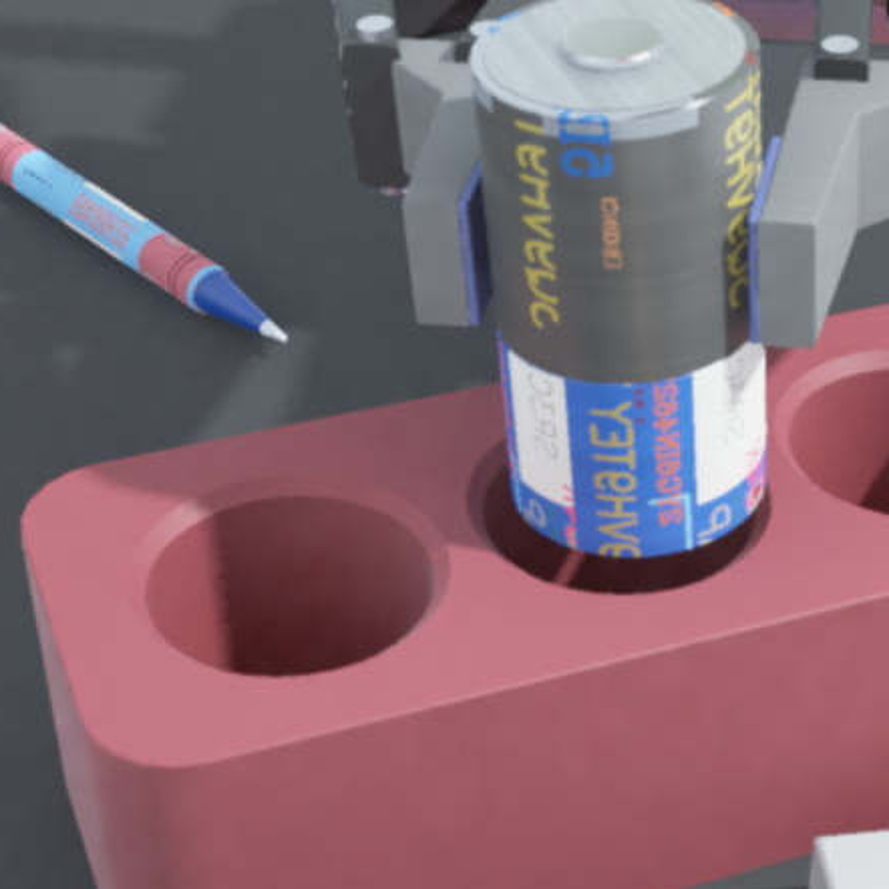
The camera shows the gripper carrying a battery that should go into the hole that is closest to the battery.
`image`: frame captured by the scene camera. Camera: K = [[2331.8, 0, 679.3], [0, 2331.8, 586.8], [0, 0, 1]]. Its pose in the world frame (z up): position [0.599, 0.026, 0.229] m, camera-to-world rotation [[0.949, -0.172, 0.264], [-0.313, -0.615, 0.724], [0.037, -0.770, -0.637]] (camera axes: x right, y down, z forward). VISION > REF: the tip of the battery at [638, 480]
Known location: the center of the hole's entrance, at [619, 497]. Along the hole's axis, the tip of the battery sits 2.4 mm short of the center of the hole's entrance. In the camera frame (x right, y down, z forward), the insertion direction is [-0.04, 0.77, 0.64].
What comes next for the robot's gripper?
Swing the battery's top 4° right, pivoting on its tip. Move the battery 2.5 mm left. Then guide it straight in.
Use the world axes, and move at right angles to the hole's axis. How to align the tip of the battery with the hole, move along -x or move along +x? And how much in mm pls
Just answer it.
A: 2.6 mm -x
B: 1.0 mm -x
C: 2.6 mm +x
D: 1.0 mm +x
A
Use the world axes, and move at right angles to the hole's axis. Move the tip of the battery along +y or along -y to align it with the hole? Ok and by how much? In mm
+y, 0.2 mm
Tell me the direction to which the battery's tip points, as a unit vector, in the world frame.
[0.07, -0.03, -1.00]
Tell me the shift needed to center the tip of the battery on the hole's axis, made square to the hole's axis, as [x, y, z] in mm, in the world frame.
[-2.6, 0.2, 0.0]
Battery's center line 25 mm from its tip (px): [629, 317]
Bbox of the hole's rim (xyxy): [482, 417, 756, 584]
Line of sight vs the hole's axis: 53°
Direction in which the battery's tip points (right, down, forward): [0.03, 0.78, 0.63]
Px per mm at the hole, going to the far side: 4.7
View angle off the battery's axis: 54°
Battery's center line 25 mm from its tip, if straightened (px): [644, 318]
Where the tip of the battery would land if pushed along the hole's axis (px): [638, 494]
